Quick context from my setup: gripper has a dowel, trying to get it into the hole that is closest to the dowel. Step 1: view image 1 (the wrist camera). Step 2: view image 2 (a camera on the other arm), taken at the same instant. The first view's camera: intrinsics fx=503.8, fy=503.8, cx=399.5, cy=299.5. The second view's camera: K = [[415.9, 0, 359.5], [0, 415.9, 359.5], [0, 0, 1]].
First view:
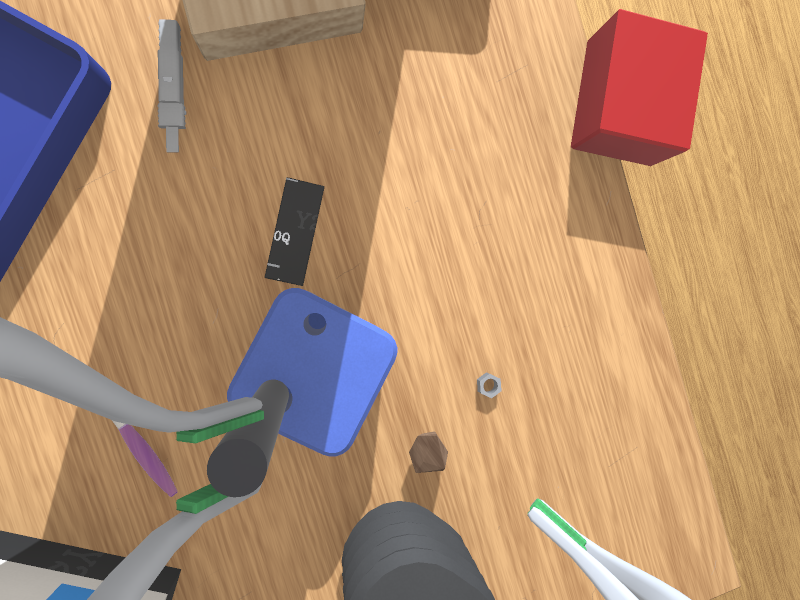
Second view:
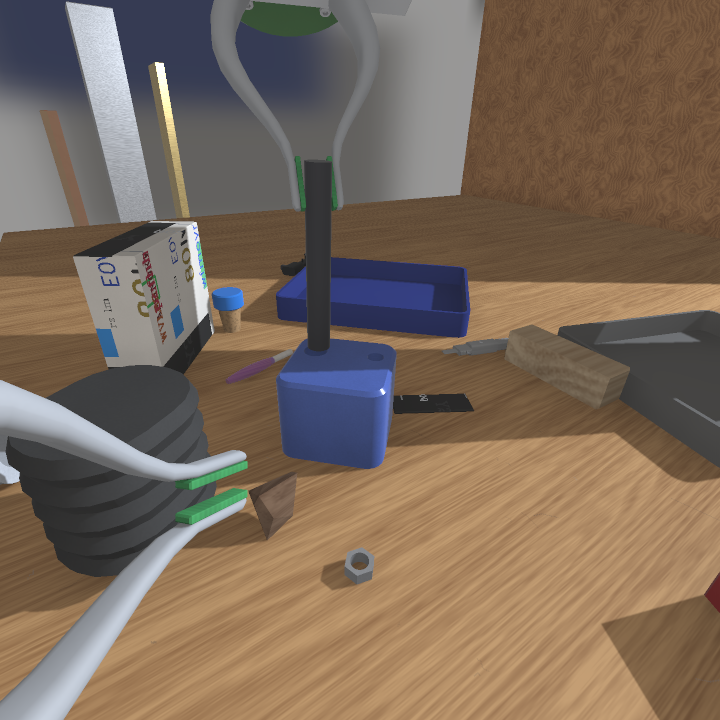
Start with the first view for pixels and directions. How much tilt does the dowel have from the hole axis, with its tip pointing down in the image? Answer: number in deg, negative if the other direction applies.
1.1

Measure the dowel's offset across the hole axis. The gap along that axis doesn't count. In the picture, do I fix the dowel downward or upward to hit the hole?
Fix it downward in the picture.

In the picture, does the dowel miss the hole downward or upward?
It misses upward in the picture.

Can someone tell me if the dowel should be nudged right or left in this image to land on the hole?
It should be nudged right.

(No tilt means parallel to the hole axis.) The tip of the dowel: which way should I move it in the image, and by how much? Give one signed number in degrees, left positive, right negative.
-1.7°
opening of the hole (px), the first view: (275,398)
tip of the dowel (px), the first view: (272,395)
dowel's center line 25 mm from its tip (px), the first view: (266,409)
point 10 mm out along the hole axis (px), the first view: (272,404)
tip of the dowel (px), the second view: (318,345)
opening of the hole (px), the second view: (315,350)
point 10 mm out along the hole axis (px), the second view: (315,332)
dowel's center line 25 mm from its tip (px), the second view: (318,298)
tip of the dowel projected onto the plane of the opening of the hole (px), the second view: (318,349)
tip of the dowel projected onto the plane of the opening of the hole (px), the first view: (273,394)

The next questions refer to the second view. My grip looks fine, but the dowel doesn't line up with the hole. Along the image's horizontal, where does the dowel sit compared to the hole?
To the right of it.

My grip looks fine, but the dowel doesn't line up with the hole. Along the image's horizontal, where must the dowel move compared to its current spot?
To the left of it.
